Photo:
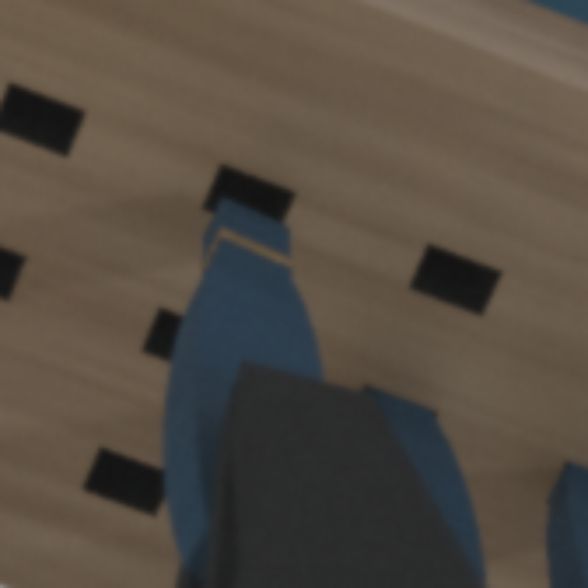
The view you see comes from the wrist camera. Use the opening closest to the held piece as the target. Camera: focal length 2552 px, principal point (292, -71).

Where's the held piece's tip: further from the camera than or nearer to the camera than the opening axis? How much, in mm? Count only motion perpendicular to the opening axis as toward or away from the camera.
1.1 mm further
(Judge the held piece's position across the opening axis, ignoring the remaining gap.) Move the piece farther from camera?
No
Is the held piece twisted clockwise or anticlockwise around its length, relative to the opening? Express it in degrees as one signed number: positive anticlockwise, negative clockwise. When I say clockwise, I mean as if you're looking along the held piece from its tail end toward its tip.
-3
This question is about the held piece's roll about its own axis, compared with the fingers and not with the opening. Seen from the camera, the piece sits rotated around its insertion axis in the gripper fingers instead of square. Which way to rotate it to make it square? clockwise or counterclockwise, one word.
counterclockwise
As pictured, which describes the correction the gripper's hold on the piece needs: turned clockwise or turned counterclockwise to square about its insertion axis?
It needs to be turned counterclockwise.
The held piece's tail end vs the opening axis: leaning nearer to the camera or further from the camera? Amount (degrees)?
0 deg
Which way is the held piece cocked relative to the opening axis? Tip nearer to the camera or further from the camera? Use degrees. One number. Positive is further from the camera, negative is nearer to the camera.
0
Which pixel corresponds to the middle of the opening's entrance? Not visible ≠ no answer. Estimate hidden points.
(248, 200)
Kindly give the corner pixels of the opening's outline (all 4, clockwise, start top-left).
(220, 162), (297, 192), (277, 238), (200, 209)
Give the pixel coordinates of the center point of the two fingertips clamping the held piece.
(274, 483)
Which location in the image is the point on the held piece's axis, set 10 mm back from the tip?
(246, 296)
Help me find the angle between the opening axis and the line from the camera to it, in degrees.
20
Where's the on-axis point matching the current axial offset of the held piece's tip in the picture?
(248, 212)
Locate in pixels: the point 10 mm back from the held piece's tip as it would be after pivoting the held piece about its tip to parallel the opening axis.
(246, 296)
